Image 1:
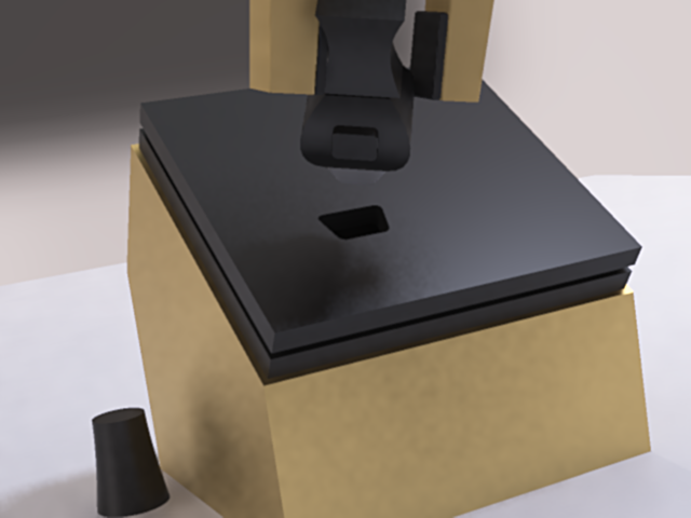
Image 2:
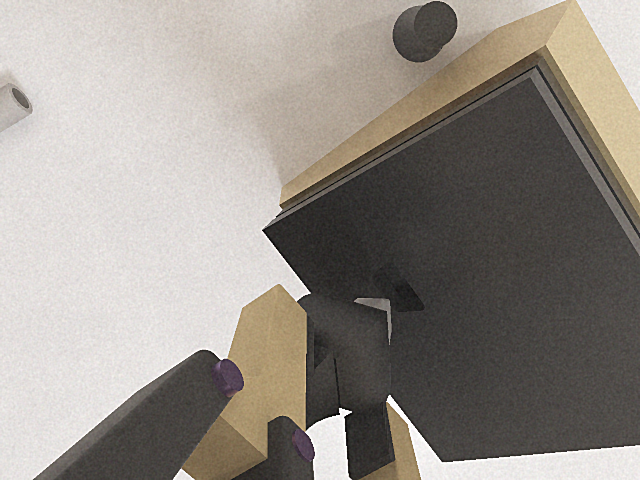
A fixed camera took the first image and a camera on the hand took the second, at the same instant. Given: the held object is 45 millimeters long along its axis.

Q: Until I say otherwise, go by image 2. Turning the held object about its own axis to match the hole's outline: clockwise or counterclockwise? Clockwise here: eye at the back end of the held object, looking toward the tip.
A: counterclockwise

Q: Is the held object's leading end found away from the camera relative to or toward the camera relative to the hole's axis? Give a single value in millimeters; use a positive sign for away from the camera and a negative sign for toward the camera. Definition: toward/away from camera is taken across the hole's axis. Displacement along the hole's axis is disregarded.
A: -2.1

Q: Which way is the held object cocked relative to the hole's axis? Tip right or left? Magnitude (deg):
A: 11° right

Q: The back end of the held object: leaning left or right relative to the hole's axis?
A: left

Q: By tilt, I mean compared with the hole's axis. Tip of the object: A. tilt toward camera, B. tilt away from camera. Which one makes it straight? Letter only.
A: A

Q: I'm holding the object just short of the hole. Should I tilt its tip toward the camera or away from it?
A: Toward the camera.

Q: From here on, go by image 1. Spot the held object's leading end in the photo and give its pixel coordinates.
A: (357, 176)

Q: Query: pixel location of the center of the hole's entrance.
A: (357, 222)

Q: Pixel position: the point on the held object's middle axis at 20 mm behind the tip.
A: (359, 104)

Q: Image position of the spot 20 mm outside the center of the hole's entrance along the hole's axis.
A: (372, 149)

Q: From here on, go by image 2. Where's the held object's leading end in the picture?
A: (381, 313)

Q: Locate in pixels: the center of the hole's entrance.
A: (395, 290)

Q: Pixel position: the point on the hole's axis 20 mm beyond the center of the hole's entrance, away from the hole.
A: (365, 340)

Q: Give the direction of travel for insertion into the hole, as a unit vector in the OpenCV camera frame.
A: [0.46, -0.53, 0.71]

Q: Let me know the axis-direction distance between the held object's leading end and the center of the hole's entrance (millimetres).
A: 11.8

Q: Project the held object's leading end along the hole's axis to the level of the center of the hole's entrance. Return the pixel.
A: (398, 284)

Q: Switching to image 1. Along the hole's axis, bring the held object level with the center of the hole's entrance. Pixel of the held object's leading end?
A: (349, 218)

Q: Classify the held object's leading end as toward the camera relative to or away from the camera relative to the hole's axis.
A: away
